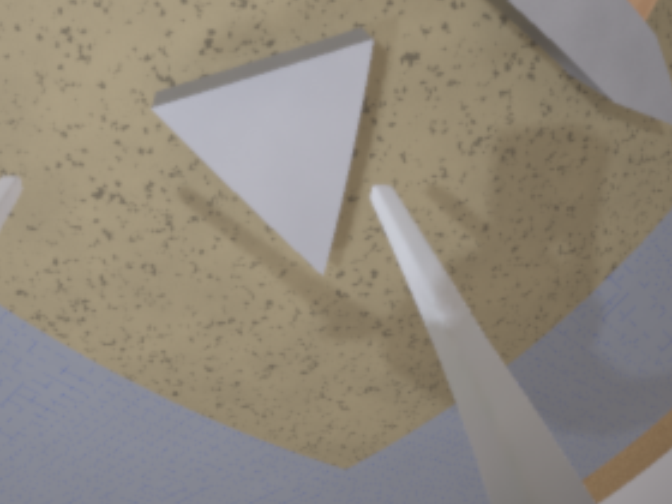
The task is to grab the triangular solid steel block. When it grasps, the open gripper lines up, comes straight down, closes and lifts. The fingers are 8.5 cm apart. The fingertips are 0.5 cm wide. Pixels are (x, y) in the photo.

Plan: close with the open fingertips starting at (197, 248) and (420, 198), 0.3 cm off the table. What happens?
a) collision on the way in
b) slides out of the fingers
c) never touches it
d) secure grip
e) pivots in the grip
b
